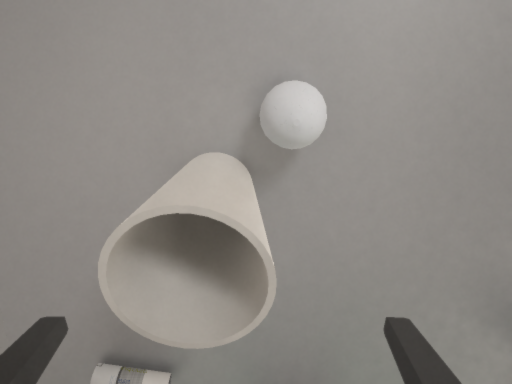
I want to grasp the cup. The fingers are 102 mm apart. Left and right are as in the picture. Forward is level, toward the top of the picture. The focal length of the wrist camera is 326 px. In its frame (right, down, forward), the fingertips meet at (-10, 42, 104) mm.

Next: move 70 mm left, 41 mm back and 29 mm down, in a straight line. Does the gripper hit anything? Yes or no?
No

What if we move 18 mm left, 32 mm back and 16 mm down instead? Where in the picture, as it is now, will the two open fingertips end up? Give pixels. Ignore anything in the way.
(63, 351) and (313, 352)

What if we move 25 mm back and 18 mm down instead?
(105, 335) and (358, 335)

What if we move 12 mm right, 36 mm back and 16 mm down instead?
(137, 359) and (386, 360)

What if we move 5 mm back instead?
(70, 334) and (382, 335)

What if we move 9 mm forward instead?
(59, 300) and (389, 301)

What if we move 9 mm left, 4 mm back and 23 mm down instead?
(76, 285) and (337, 286)

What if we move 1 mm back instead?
(67, 325) and (383, 326)
